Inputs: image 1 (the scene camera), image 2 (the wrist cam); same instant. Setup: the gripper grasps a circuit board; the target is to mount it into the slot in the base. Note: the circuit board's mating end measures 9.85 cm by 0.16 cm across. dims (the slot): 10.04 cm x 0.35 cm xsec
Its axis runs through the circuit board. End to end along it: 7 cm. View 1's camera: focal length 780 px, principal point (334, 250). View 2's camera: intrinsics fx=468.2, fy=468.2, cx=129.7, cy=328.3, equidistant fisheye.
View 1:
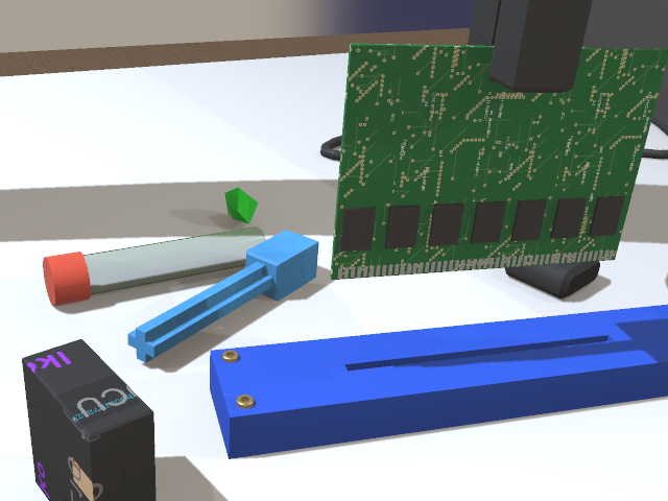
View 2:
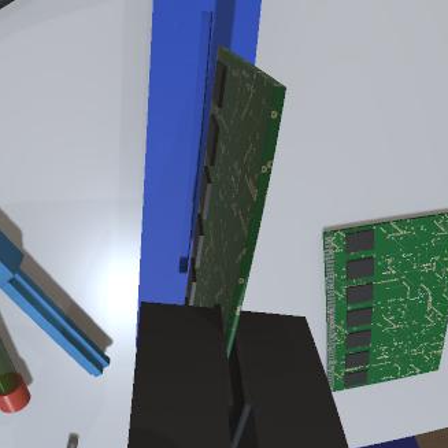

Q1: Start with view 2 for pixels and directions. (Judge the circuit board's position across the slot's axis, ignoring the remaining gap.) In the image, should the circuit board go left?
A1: No
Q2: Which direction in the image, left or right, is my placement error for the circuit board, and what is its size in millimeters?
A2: Left, 1.9 mm
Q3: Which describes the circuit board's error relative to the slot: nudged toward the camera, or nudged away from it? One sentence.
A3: It's nudged away from the camera.
